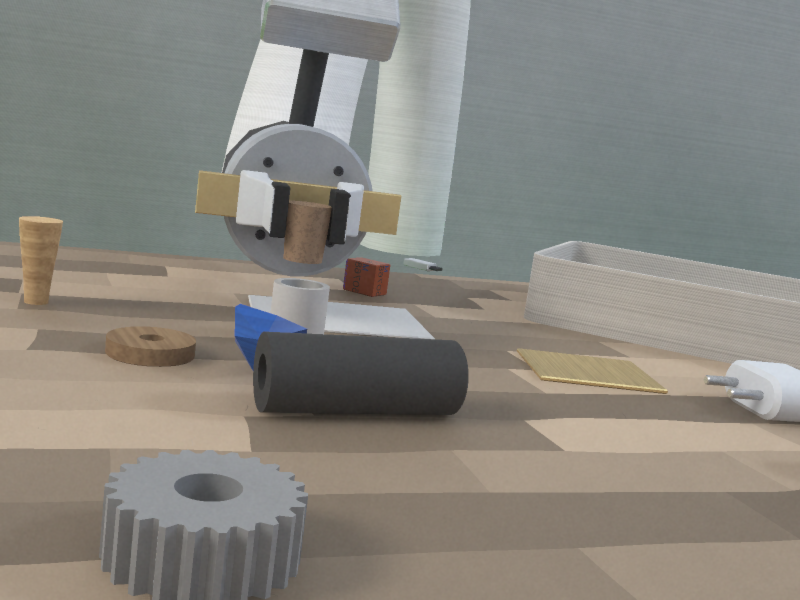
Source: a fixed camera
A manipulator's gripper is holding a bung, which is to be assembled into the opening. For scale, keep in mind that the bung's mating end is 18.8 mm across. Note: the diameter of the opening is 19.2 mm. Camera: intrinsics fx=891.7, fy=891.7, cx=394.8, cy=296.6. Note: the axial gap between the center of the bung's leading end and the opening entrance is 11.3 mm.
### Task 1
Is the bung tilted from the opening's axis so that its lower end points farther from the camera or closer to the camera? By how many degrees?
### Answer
0 degrees

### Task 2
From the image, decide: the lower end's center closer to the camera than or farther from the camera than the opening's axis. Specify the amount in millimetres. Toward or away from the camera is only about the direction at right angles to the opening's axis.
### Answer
Unclear from this view: somewhere between 6.0 mm closer and 5.0 mm farther. A closer look or another angle would help.
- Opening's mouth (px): (302, 283)
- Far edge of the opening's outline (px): (302, 280)
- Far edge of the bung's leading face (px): (303, 257)
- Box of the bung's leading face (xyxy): [283, 256, 321, 263]
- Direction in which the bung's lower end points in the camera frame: [-0.13, 0.97, 0.18]
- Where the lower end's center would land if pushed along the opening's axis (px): (299, 285)
